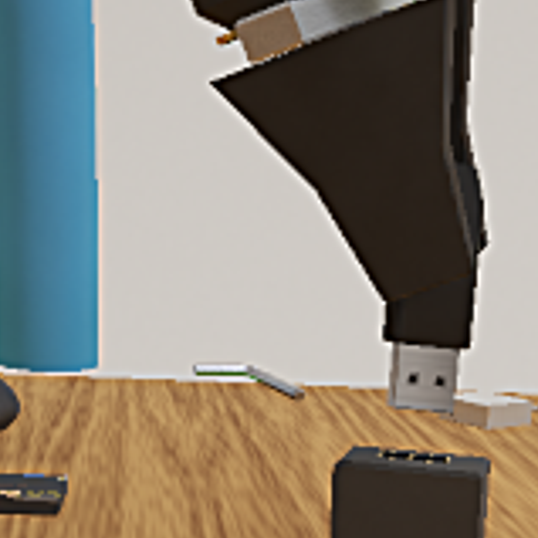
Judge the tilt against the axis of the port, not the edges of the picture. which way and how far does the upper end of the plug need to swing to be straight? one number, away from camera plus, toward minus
-8.4°
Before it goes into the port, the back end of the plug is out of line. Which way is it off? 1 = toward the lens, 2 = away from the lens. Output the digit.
2
